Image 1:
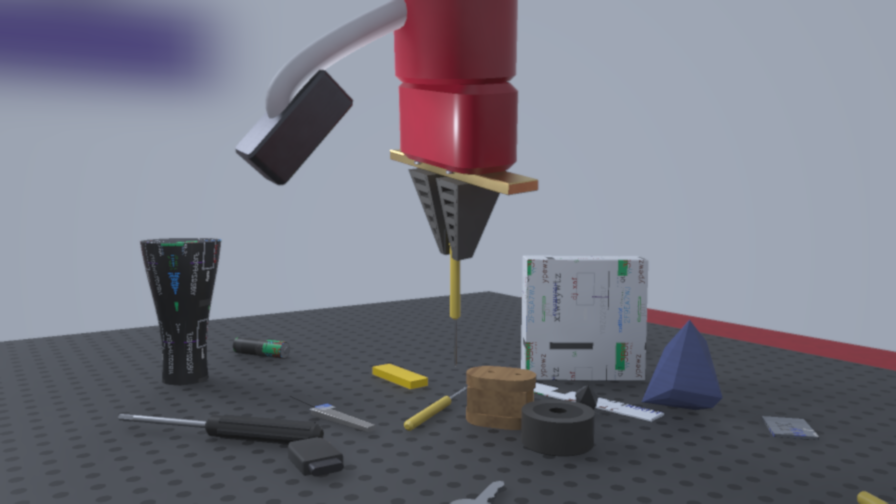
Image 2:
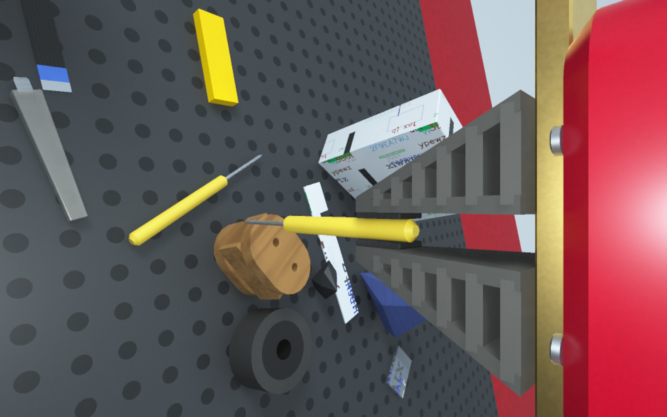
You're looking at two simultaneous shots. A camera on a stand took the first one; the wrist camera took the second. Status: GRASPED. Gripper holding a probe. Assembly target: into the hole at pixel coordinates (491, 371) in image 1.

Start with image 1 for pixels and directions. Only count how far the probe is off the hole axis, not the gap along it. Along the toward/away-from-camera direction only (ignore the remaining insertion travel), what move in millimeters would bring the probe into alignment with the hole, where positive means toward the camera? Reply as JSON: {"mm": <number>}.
{"mm": -3.2}
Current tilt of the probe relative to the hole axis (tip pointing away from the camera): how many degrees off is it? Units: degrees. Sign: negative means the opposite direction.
+13
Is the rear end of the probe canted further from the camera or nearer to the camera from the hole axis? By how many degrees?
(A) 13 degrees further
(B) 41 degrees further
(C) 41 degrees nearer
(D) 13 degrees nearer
D
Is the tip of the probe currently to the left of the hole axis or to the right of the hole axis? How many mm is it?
22.5 mm left
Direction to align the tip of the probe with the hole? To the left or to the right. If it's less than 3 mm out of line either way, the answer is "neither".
right
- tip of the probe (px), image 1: (455, 367)
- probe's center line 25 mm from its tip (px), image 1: (455, 330)
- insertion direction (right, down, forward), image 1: [0.00, 1.00, 0.09]
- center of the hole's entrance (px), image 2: (276, 242)
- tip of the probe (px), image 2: (244, 221)
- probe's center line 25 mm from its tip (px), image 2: (276, 223)
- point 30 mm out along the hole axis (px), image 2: (321, 234)
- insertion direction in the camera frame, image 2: [-0.76, 0.18, 0.63]
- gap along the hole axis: 3.4 mm
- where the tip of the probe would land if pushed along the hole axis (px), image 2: (240, 222)
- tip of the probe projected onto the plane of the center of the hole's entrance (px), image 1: (455, 372)
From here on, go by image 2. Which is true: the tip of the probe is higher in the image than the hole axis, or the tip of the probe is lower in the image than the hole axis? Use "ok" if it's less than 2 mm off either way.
higher
